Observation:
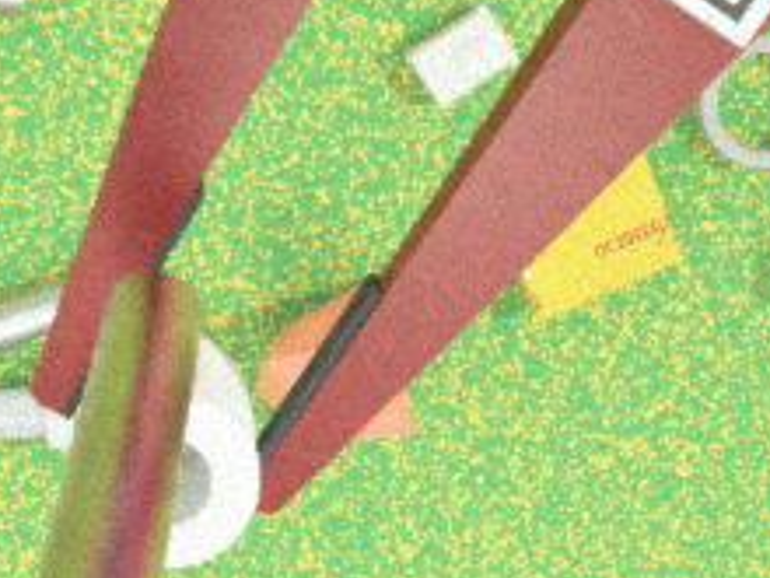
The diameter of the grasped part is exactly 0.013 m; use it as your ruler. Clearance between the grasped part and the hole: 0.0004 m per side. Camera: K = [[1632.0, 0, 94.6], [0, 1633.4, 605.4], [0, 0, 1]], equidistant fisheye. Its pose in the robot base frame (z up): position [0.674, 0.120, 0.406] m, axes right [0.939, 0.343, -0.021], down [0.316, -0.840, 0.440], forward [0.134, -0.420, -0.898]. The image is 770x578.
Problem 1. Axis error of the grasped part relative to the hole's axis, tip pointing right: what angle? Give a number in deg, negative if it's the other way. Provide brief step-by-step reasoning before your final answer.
Tip at (155, 313)
50 mm back along its center line: (107, 544)
If it were straight, that would be at (152, 466)
The difference has a component of 44.1 px left
At about 9.61 px/mm, that's 44.1 / 9.61 = 4.6 mm
Its tail end leans asin(4.6 / 50) = 5° that way, so its tip points right
=> +5
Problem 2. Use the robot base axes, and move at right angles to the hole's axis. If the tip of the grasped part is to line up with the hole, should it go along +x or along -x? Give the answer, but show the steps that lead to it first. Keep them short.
Move right ≈ 1.3 mm, along [0.94, 0.35, 0.02]
Move to the far side ≈ 25.0 mm, along [0.35, -0.94, -0.04]
x: 1.3 × 0.94 + 25.0 × 0.35 = 10.0 mm
=> +x
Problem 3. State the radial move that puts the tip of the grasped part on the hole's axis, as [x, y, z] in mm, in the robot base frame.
[9.8, -23.0, -1.0]
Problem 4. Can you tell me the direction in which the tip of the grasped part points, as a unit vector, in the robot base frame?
[0.02, 0.25, -0.97]
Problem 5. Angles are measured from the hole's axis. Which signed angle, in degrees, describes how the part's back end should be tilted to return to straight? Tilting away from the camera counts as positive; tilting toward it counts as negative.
-11°
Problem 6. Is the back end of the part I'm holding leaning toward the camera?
No.
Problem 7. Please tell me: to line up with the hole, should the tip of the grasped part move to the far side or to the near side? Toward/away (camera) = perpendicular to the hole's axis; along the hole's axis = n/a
far side
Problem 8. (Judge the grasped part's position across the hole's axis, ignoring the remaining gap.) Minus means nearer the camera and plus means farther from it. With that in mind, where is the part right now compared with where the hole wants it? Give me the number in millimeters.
-25.0 mm
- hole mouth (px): (162, 483)
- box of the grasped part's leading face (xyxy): [106, 269, 204, 356]
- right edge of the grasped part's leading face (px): (204, 316)
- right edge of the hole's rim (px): (212, 484)
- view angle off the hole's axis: 24 degrees
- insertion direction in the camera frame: [0.04, -0.48, 0.88]
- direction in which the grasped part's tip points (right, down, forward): [0.13, -0.63, 0.76]
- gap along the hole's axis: 1.5 mm
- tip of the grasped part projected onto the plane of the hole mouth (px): (155, 310)
